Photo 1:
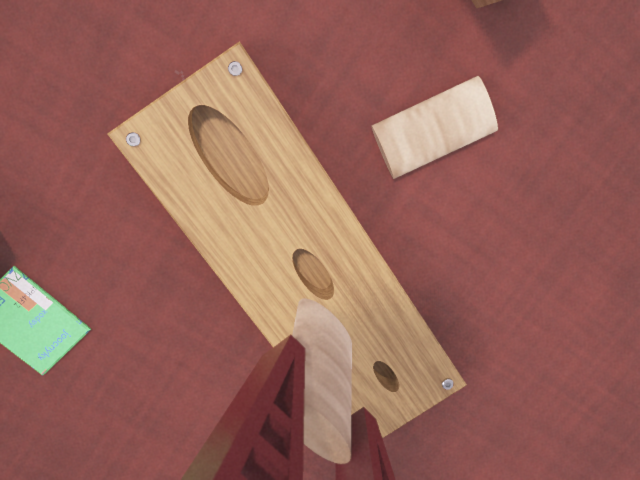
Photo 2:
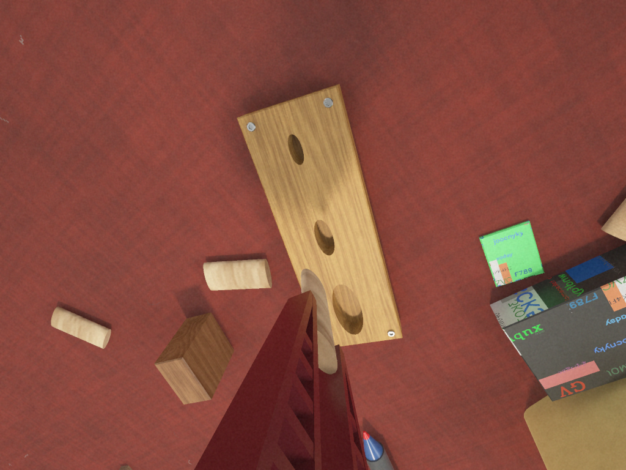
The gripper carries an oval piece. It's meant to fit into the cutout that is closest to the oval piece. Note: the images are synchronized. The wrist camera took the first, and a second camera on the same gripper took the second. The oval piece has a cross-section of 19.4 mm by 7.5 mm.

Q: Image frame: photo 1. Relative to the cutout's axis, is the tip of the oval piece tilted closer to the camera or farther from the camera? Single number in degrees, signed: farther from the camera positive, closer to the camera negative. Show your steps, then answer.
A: Tip at (325, 325)
30 mm back along its center line: (318, 404)
If it were straight, that would be at (342, 388)
The difference has a component of 10.7 px farther from the camera
At about 4.29 px/mm, that's 10.7 / 4.29 = 2.5 mm
Its back end leans asin(2.5 / 30) = 5° that way, so its tip points closer to the camera
Final answer: -5

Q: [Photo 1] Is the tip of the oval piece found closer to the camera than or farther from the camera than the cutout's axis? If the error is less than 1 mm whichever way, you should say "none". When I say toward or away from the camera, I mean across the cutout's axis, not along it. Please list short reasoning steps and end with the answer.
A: Photo 1: tip at (325, 325), cutout at (313, 274)
Photo 2: tip at (314, 288), cutout at (324, 238)
Let g be the gap along the axis, d the offset away from photo 1's camera, and s the offset to the right in photo 1
s ≈ -0.5 mm
In photo 1 it looks 13.3 mm out along the axis: 0.35 g + 0.94 d = 13.3
In photo 2 it looks 20.7 mm out along the axis: 0.46 g - 0.88 d + 0.15 s = 20.7
Solving: g = 42.2 mm, d = -1.6 mm
Final answer: closer

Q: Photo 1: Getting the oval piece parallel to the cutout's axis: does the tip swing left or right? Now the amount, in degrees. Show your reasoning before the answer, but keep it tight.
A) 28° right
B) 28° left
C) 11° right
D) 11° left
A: Tip at (325, 325)
30 mm back along its center line: (318, 404)
If it were straight, that would be at (342, 388)
The difference has a component of 27.6 px left
At about 4.91 px/mm, that's 27.6 / 4.91 = 5.6 mm
Its back end leans asin(5.6 / 30) = 11° that way, so its tip points right
Final answer: D

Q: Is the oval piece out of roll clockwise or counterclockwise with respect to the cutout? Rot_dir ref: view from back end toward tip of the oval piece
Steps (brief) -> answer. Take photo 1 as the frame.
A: Across its tip, its midline runs from (314, 333) to (336, 317)
Matched to the cutout, that would run from (313, 332) to (337, 319)
So it's rolled about 7° counterclockwise
Final answer: counterclockwise
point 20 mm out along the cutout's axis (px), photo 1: (319, 297)
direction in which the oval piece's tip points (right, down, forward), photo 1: [0.06, -0.39, 0.92]
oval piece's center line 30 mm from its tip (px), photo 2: (319, 335)
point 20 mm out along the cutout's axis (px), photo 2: (319, 257)
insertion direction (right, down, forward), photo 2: [0.13, -0.43, 0.89]
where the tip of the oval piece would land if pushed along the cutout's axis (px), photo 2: (325, 240)
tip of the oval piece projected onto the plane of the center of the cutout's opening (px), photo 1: (310, 270)
